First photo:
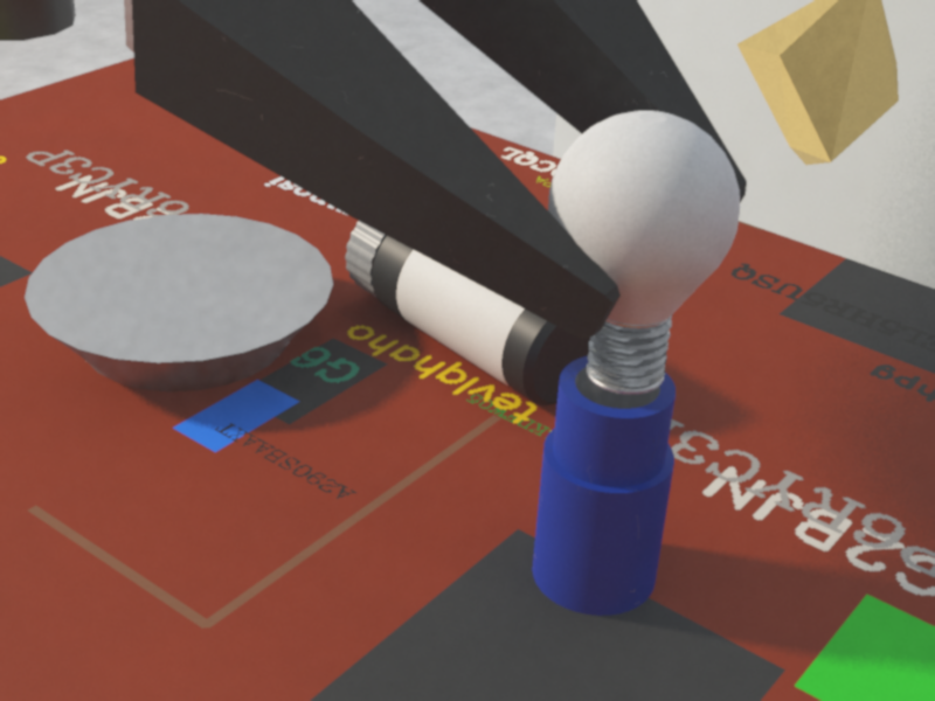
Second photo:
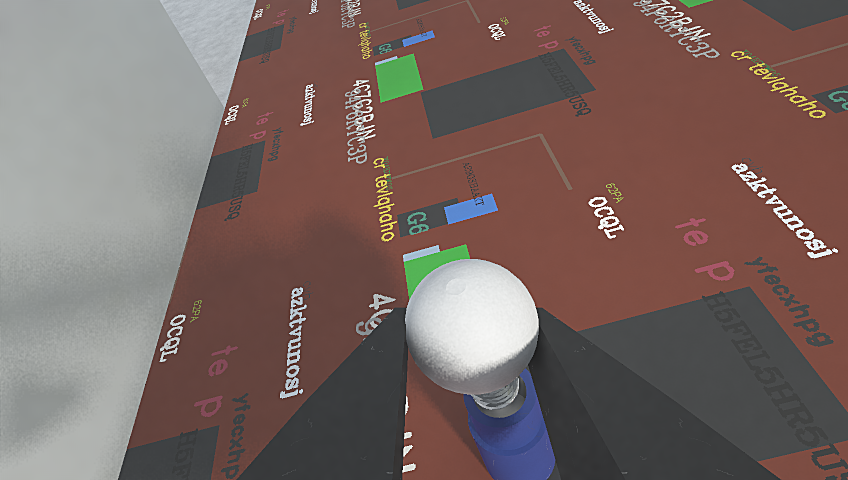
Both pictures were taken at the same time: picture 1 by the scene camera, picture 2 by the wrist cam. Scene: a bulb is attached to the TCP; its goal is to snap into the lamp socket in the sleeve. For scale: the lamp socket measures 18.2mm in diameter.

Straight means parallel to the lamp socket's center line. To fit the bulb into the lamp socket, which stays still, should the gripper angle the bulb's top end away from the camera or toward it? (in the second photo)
Angle the top end 2 degrees away from the camera.
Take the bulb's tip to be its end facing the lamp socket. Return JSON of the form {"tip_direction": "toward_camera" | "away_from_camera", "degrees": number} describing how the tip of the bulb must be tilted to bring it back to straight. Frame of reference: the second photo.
{"tip_direction": "toward_camera", "degrees": 2}
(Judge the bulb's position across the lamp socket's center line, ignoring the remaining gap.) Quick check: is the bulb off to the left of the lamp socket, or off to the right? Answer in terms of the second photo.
It's off to the left.
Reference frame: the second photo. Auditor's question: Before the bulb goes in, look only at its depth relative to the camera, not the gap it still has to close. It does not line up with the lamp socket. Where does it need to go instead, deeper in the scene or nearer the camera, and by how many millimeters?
Nearer the camera, 1 mm
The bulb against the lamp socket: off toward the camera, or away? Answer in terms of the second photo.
away
